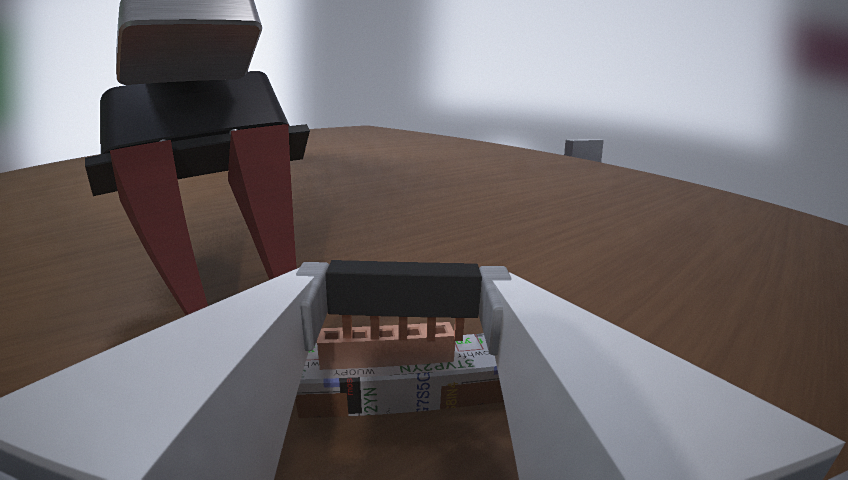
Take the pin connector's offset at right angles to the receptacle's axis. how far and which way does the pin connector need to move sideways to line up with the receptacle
4.9 mm left
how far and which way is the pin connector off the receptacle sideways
4.9 mm right
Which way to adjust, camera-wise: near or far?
Far.
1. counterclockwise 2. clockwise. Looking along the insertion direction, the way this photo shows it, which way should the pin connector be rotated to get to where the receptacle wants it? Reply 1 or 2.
1
